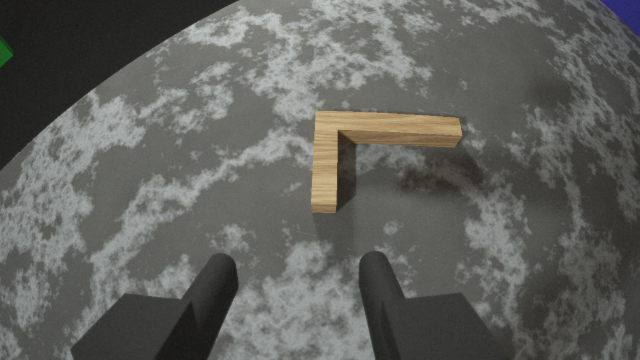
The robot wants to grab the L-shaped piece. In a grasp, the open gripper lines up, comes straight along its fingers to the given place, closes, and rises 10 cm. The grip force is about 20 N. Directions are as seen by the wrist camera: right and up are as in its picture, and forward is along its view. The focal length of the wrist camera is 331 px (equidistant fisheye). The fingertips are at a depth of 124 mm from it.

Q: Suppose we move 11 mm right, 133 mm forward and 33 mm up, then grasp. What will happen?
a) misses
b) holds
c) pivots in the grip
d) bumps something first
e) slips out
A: b
